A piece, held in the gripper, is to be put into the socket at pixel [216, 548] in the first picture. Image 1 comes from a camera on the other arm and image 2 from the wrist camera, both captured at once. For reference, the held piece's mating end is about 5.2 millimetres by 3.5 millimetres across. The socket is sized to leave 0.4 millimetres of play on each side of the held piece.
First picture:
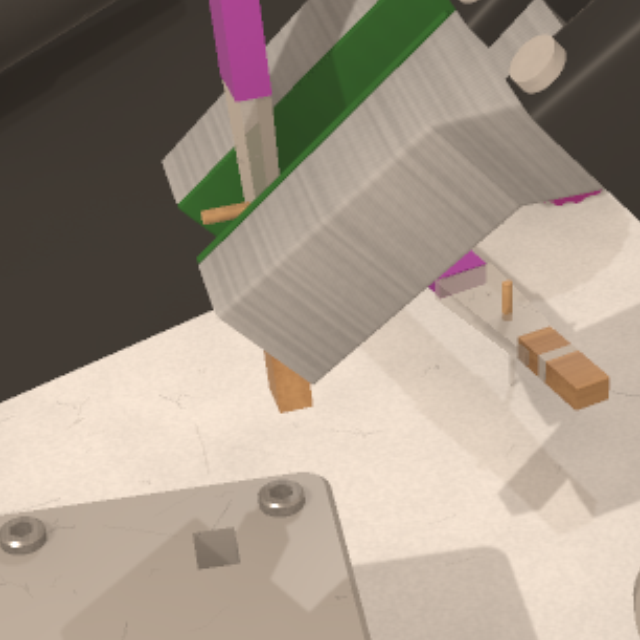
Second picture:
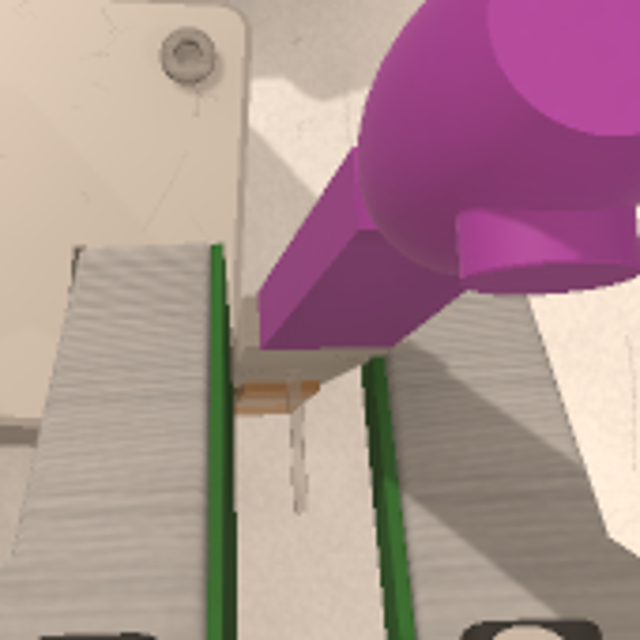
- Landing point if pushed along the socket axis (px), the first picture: (297, 461)
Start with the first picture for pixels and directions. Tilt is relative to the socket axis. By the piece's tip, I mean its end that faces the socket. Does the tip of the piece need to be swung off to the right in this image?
No.
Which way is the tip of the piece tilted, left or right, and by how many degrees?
Right, 3 degrees
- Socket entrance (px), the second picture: (107, 273)
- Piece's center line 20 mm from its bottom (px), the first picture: (265, 222)
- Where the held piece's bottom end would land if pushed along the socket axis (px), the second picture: (251, 401)
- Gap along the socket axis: 0.008 m
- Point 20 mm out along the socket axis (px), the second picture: (94, 230)
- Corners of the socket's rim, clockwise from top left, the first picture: (192, 533), (233, 527), (240, 563), (198, 569)
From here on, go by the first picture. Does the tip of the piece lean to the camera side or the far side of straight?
It leans to the camera side, by 4°.
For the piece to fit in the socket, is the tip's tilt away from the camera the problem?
No
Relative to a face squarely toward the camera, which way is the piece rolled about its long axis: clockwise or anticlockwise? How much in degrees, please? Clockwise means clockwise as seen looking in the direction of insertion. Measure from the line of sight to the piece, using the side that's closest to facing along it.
Anticlockwise, 8 deg
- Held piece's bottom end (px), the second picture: (255, 392)
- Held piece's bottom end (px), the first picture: (291, 398)
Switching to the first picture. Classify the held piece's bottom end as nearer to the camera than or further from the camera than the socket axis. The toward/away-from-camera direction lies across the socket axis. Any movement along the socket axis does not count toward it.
Further
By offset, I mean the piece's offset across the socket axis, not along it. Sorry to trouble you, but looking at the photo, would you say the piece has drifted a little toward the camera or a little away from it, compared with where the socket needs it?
away
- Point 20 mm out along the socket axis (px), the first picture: (195, 382)
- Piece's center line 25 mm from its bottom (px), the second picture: (302, 343)
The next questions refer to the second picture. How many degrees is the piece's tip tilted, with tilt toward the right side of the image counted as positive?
-4°
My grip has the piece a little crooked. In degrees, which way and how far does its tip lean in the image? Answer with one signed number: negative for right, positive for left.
4°
